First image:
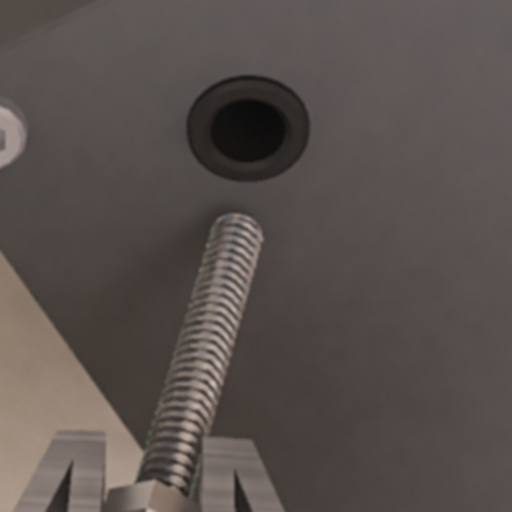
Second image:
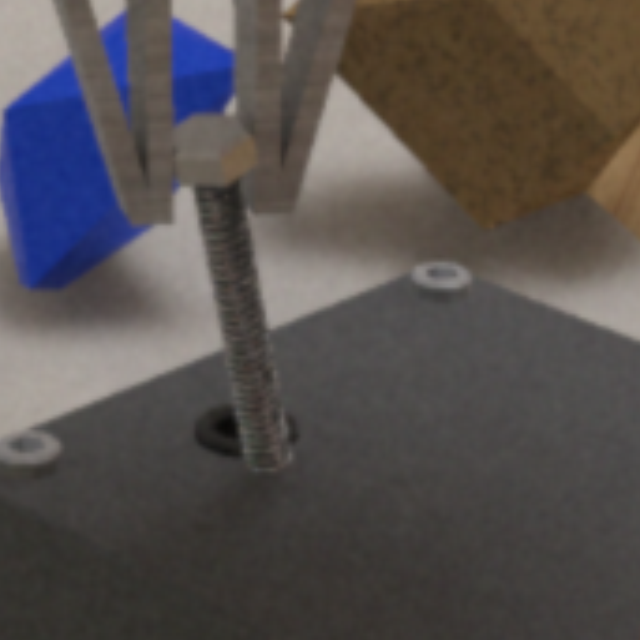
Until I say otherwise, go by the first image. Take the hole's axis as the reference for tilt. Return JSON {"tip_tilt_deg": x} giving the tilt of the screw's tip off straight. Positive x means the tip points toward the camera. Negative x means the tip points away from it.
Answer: {"tip_tilt_deg": 6}
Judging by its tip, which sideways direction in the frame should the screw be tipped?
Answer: Left
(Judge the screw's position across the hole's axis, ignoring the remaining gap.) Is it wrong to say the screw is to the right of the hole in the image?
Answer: Yes
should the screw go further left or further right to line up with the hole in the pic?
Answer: further right
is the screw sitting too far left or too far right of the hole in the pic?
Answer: too far left
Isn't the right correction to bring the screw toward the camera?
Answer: Yes
